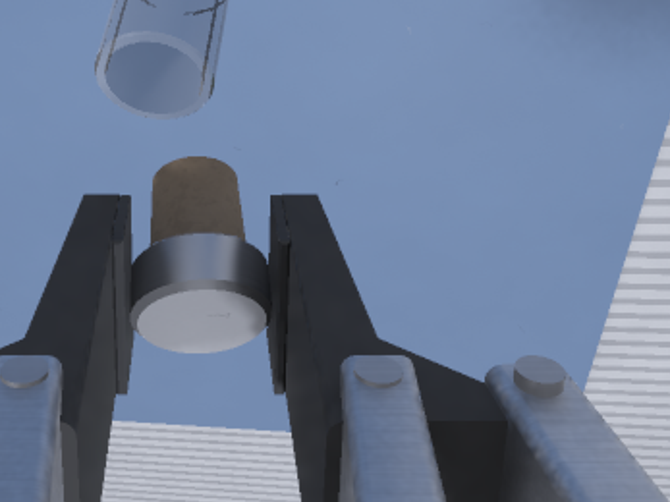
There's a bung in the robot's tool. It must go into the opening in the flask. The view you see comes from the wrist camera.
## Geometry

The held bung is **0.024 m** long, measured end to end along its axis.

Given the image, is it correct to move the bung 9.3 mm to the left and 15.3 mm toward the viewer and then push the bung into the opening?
Not yet. Swing the bung's rear end 10° to the left, pivoting on its tip. Then make that move, and guide it straight in.

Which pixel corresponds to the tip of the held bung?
(194, 182)

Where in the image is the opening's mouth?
(153, 79)

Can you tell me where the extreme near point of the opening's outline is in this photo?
(159, 43)

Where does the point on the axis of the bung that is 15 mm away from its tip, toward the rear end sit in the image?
(199, 265)

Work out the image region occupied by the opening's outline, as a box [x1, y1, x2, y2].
[104, 41, 202, 113]

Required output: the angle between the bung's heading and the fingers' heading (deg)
30

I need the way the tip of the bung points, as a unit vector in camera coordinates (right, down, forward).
[-0.04, -0.75, 0.67]

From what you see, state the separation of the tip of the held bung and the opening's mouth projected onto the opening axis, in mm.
5.4

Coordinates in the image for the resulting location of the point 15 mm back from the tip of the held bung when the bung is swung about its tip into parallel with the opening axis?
(181, 261)

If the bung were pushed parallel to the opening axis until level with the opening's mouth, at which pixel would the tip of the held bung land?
(199, 157)
